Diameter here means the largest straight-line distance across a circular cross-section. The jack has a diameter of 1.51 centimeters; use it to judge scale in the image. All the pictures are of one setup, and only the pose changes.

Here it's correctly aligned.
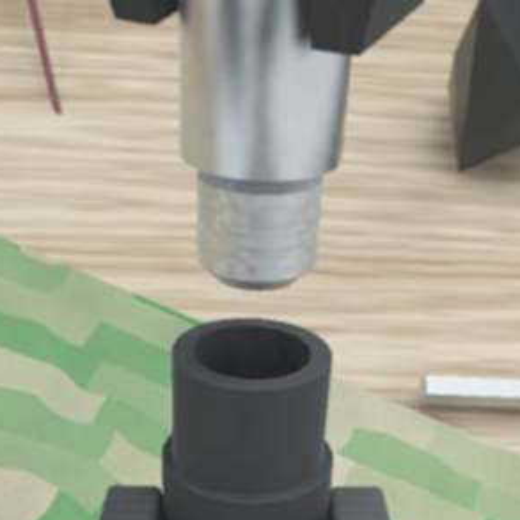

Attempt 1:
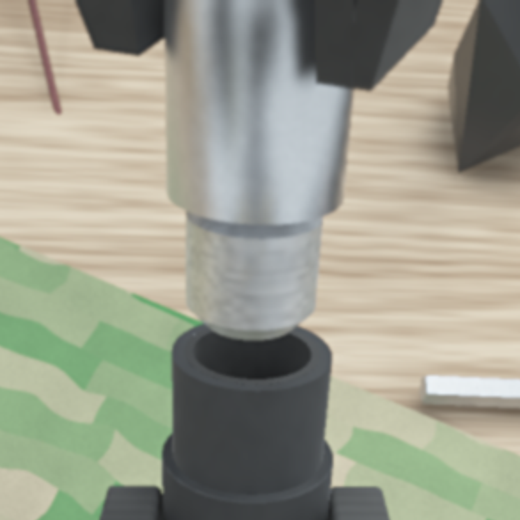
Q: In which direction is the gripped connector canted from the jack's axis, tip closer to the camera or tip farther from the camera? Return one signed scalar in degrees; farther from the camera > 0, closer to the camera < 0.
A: 0
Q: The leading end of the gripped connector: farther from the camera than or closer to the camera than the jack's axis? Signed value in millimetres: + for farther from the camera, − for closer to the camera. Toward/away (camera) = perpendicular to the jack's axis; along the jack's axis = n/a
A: -11.8
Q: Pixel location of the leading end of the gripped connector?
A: (250, 320)
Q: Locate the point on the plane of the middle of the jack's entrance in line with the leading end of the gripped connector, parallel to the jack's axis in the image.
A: (246, 397)
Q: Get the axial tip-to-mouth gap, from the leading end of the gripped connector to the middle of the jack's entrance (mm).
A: 9.7

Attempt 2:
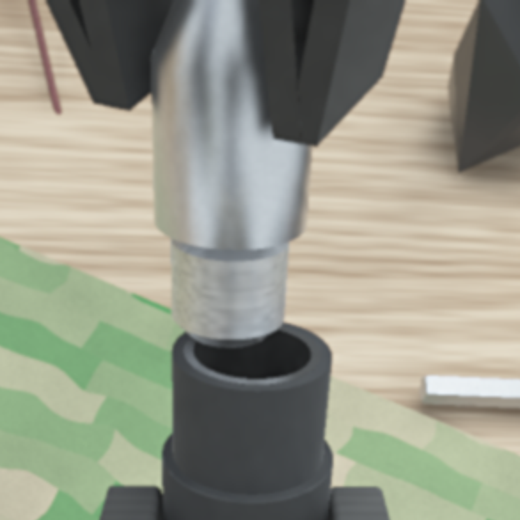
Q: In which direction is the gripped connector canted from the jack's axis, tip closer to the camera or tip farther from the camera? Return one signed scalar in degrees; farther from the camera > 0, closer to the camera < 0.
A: 0
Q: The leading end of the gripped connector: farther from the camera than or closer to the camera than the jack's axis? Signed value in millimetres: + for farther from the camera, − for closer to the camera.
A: 2.3
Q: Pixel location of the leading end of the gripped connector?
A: (227, 329)
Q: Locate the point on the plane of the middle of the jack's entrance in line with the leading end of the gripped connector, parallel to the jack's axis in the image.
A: (227, 342)
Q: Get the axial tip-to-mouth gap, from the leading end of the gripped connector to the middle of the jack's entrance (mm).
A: 1.8

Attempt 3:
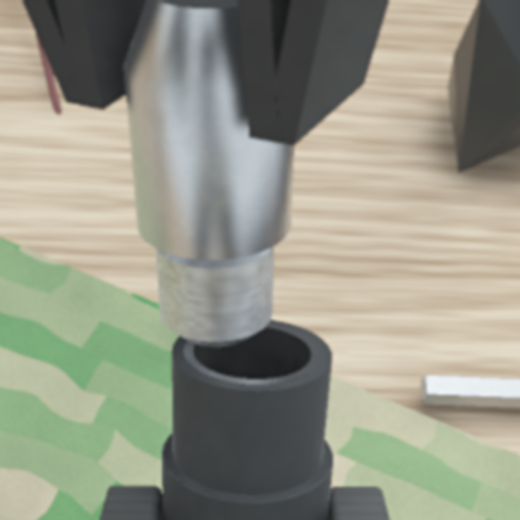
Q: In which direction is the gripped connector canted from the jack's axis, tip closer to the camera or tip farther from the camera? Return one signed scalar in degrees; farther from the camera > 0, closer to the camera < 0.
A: 7
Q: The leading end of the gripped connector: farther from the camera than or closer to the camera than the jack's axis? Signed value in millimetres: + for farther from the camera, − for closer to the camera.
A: 2.6
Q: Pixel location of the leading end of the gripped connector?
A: (216, 324)
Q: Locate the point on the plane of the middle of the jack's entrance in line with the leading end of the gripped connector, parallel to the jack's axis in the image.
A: (216, 341)
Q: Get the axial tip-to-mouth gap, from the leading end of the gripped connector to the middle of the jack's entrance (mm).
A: 2.3

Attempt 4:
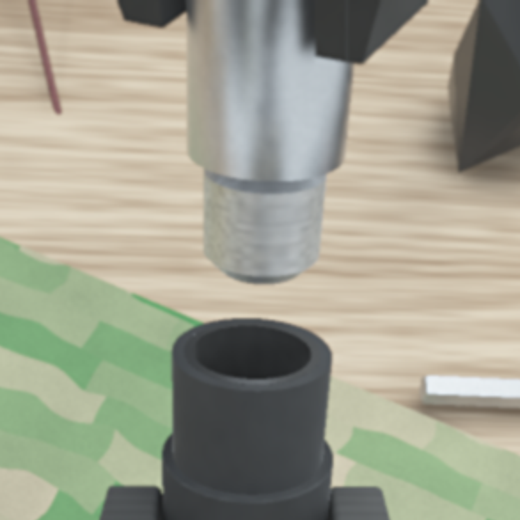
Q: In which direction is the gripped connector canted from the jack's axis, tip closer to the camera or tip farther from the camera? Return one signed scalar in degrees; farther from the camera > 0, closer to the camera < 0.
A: 3
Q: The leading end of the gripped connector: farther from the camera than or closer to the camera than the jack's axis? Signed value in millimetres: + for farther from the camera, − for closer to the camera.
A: 3.7
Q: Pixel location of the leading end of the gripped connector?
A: (260, 267)
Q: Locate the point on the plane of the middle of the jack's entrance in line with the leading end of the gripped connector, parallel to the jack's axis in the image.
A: (257, 338)
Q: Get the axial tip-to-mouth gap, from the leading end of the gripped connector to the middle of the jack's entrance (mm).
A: 9.7

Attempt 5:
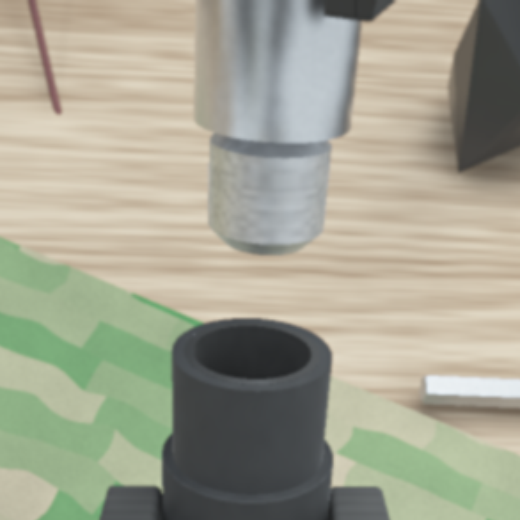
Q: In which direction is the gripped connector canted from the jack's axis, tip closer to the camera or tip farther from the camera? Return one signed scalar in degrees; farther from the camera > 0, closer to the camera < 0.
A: -2
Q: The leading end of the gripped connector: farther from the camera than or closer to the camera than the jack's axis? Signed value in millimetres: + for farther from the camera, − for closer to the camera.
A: 5.6
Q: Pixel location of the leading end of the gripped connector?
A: (264, 241)
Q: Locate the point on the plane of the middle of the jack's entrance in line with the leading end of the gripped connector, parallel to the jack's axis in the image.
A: (260, 332)
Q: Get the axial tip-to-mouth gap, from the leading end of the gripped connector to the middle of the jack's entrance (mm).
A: 12.3

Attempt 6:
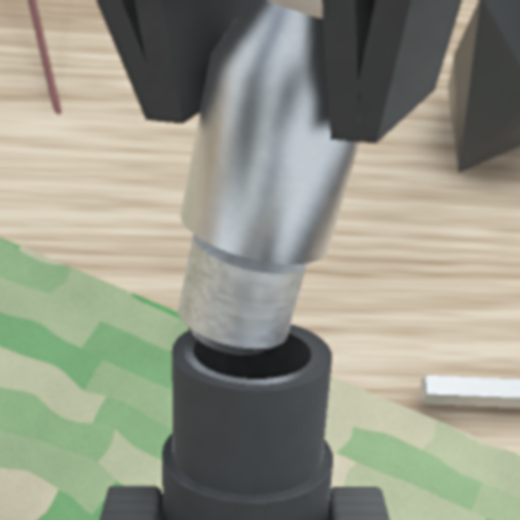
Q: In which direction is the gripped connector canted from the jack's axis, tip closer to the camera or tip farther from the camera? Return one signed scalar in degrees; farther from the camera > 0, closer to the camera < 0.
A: 0
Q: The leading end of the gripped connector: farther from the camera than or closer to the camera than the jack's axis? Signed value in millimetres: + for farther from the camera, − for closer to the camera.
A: 2.2
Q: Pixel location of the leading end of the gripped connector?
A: (229, 335)
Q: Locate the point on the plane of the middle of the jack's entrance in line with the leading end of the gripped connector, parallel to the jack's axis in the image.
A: (229, 343)
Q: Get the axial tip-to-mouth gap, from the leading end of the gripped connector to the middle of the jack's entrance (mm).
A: 1.1
